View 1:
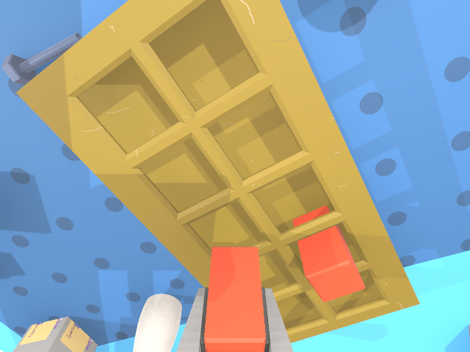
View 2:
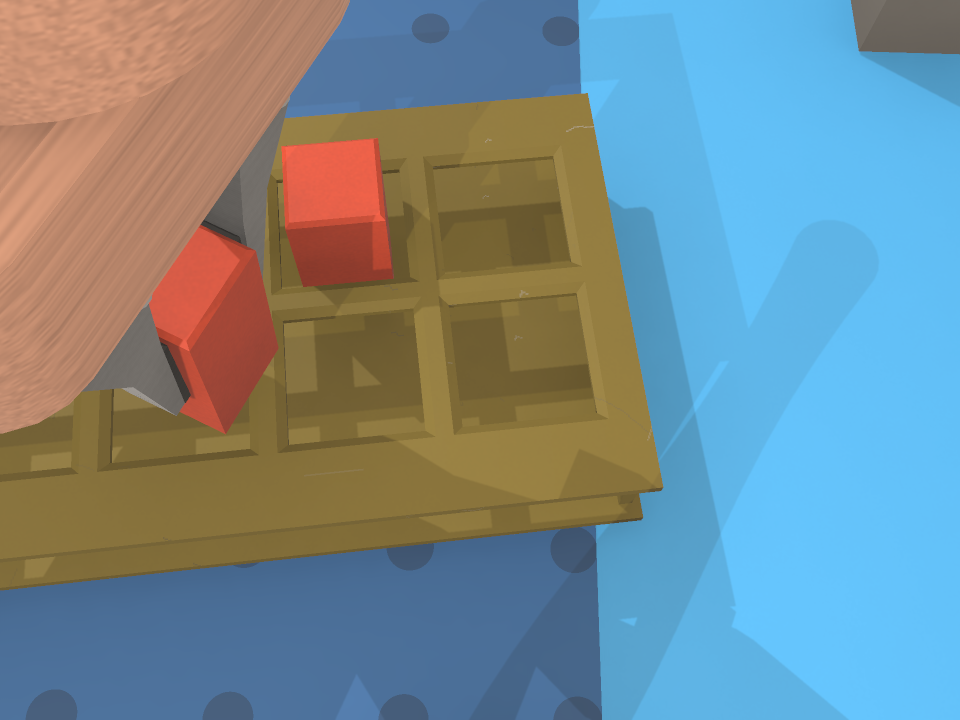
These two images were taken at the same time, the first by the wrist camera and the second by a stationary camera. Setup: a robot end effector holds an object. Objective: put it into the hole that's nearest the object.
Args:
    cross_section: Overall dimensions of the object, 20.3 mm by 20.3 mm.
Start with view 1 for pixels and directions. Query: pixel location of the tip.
[235, 260]
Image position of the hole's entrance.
[227, 234]
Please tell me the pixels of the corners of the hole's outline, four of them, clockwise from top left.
[187, 226], [237, 202], [267, 242], [219, 263]
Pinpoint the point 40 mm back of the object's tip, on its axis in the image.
[235, 351]
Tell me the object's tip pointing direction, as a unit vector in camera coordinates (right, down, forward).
[0.00, -0.55, 0.83]
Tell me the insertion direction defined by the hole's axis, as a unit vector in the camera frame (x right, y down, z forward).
[0.03, -0.50, 0.87]
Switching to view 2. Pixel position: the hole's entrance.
[178, 389]
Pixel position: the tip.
[208, 370]
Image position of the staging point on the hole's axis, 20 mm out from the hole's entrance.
[151, 350]
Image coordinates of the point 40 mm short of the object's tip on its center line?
[169, 275]
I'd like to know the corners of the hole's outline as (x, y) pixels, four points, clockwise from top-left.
[111, 334], [245, 321], [248, 446], [107, 461]
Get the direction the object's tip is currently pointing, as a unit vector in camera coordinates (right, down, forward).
[-0.09, 0.39, 0.92]
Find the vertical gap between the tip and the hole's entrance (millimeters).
9.5 mm
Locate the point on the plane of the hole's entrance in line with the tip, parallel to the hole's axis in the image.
[218, 388]
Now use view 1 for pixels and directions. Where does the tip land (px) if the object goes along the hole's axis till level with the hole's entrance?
[235, 246]
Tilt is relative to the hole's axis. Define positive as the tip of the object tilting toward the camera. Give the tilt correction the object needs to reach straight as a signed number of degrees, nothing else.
-3
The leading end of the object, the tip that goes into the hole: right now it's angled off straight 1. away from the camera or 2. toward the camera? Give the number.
2
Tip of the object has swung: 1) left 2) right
1
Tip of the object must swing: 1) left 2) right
2
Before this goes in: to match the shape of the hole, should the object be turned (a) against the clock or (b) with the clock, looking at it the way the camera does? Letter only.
a
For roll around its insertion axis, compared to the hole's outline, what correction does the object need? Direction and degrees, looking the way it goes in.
Counterclockwise 32°
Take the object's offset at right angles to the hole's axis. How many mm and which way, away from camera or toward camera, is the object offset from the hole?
7.1 mm away from the camera.
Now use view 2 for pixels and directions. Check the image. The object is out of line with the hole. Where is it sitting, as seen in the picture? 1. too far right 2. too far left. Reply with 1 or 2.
1
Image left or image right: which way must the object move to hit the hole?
Image left
